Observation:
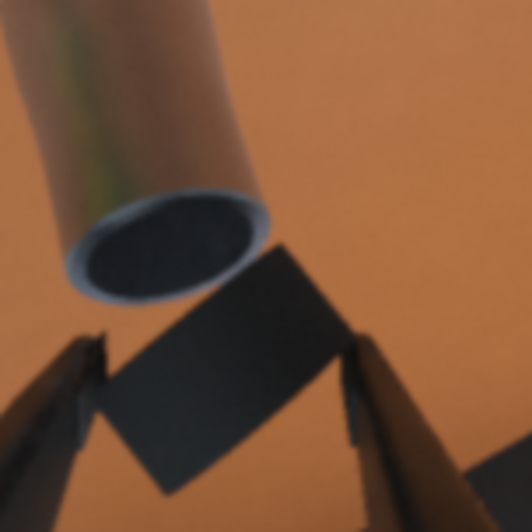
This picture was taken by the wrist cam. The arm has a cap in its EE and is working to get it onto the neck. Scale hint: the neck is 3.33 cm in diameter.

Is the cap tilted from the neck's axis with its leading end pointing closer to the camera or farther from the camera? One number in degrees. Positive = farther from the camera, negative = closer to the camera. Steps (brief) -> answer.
If it were straight, the cap would be seen about 64° from end-on
It's seen about 88° from end-on
Its back end leans 88 - 64 = 24° farther from the camera, so its leading end points closer to the camera
So: -24
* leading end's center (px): (187, 318)
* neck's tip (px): (171, 253)
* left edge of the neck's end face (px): (72, 282)
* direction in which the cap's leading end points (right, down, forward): [-0.63, -0.77, 0.08]
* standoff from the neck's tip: 11.5 mm
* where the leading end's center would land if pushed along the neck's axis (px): (169, 254)
